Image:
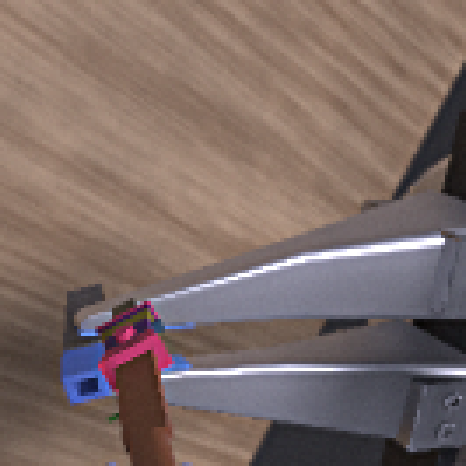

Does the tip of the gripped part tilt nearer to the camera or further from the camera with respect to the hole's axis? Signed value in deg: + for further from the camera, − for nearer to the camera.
+5
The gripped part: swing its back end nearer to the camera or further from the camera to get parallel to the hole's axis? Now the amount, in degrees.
5° further
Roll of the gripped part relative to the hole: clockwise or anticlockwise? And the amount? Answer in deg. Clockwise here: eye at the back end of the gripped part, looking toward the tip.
Can't tell exactly from this view: somewhere between 9° clockwise and 33° anticlockwise. A closer look or another angle would help.
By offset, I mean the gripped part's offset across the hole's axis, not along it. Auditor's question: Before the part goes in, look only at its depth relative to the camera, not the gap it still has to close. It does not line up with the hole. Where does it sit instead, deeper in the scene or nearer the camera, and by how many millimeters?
Nearer the camera, 17 mm
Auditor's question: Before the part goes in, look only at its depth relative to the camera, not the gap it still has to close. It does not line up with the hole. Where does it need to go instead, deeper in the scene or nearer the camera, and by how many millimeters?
Deeper in the scene, 17 mm
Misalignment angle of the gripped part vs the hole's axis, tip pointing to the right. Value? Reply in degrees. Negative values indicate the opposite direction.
-2
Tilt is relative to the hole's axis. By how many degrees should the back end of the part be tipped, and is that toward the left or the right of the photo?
2°, toward the left.
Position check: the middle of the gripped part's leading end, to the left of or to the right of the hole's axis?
Right
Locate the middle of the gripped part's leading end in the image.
(126, 308)
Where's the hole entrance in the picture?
(86, 388)
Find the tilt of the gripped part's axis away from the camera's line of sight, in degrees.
21
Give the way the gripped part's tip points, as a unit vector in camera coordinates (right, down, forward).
[-0.10, -0.46, 0.88]
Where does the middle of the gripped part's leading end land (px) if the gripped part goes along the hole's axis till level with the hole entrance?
(125, 303)
